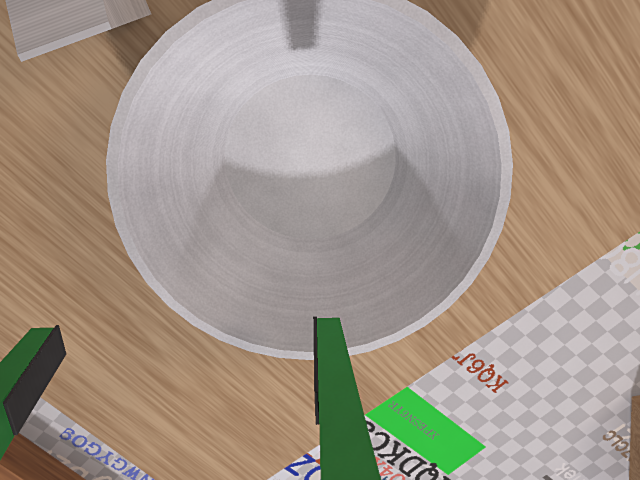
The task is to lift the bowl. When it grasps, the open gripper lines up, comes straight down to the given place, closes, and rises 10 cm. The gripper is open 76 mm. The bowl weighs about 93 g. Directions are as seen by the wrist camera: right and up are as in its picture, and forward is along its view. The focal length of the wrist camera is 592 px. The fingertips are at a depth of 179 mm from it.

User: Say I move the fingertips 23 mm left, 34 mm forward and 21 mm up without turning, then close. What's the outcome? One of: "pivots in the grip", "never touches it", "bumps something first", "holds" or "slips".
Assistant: pivots in the grip
